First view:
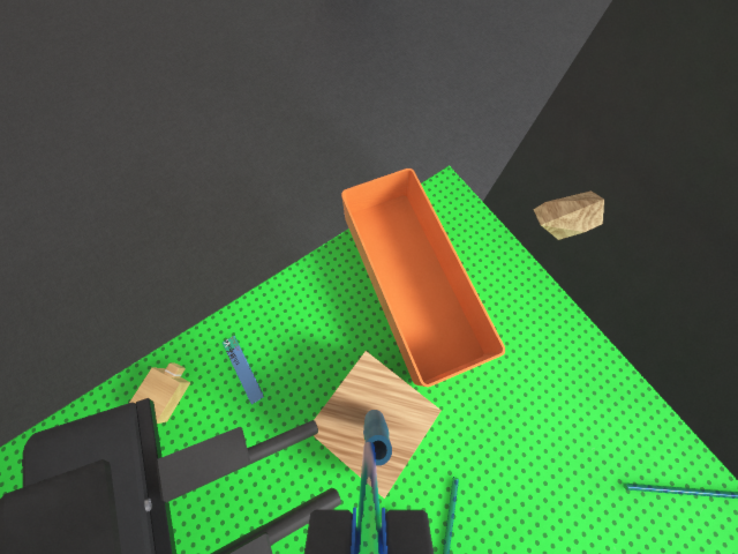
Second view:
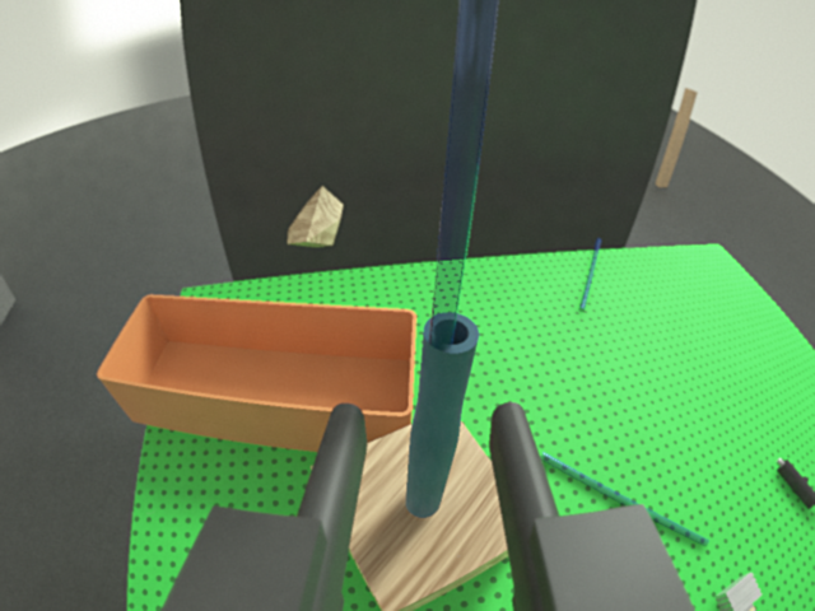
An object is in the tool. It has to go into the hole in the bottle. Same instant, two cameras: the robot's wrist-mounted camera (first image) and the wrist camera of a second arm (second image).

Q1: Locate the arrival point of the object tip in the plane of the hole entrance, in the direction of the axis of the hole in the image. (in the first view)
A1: (368, 447)

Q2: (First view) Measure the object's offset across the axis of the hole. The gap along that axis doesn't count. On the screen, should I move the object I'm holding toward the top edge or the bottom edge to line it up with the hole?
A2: bottom

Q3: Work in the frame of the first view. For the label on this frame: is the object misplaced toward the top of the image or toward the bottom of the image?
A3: Top

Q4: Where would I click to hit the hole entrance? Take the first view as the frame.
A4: (378, 450)

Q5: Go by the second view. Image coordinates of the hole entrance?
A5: (451, 331)

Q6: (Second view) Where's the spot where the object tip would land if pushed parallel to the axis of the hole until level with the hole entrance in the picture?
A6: (440, 343)

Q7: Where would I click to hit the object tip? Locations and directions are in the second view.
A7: (440, 341)

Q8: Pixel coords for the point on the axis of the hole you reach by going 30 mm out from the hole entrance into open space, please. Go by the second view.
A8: (464, 241)

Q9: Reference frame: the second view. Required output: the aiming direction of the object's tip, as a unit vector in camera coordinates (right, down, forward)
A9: [-0.05, 0.73, 0.68]

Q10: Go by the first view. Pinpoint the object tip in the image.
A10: (368, 448)

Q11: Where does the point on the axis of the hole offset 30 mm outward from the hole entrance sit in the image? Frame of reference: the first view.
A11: (380, 463)

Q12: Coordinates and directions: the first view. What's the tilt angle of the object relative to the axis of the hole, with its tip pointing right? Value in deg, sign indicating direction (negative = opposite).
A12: 0

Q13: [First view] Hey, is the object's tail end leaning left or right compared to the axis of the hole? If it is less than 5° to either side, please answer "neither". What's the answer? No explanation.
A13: neither

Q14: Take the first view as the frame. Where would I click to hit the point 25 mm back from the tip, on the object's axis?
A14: (368, 458)

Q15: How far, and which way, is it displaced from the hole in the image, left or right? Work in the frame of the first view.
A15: 5 mm left

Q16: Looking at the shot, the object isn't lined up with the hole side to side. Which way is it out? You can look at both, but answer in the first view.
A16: Left

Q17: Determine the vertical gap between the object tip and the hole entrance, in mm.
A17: 1

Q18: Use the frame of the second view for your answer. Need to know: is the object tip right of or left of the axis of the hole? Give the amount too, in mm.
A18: 3 mm left
